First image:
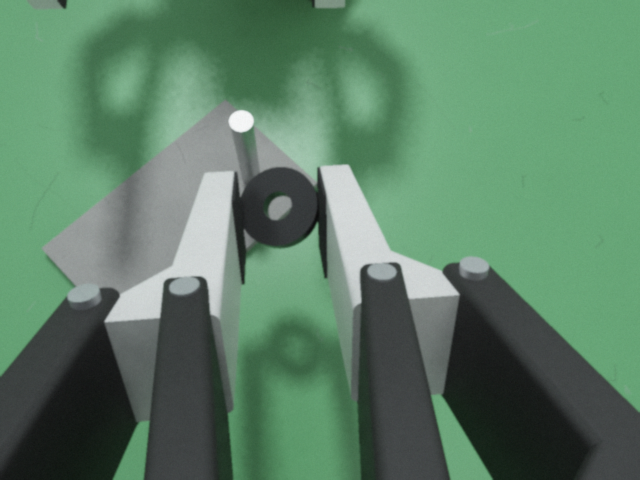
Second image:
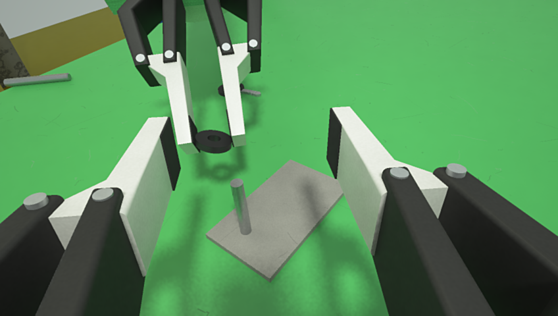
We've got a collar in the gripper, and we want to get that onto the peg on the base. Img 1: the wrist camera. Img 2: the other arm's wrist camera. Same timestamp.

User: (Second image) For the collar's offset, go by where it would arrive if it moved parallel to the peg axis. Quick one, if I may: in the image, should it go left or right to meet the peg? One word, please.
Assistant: right
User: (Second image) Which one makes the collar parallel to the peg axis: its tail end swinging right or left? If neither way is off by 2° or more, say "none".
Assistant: left
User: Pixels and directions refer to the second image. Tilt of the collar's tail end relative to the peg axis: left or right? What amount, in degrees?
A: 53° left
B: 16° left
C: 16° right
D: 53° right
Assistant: C
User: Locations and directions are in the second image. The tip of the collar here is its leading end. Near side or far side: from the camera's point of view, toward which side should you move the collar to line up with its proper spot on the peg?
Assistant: Near side
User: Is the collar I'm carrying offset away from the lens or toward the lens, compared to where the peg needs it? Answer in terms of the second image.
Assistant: It's offset away from the lens.
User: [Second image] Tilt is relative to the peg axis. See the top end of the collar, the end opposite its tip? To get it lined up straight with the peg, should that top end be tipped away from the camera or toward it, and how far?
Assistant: Toward the camera, 4 degrees.
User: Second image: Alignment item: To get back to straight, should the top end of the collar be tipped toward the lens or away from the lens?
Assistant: The top end should be tipped 4° toward the lens.
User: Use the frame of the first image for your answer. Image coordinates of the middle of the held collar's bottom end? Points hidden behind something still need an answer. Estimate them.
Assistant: [282, 209]
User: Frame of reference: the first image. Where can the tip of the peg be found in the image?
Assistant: [241, 121]
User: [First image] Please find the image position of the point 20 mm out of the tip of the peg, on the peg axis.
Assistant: [233, 76]
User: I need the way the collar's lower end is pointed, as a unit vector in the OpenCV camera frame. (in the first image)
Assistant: [0.21, 0.20, 0.96]
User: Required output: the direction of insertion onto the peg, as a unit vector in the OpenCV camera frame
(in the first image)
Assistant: [-0.05, 0.32, 0.95]
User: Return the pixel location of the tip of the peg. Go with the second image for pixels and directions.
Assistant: [236, 182]
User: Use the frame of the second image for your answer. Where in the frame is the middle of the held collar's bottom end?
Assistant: [213, 144]
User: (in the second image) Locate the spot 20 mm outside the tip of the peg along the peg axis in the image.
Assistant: [230, 150]
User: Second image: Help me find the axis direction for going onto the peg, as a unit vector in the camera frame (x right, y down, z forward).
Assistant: [0.06, 0.78, 0.62]
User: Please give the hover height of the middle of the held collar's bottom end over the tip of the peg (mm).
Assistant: 5
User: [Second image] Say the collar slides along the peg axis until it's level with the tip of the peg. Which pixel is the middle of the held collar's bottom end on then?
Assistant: [215, 151]
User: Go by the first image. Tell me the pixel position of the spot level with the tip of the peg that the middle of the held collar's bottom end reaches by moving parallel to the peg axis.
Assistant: [282, 216]
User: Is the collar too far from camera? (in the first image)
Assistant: No
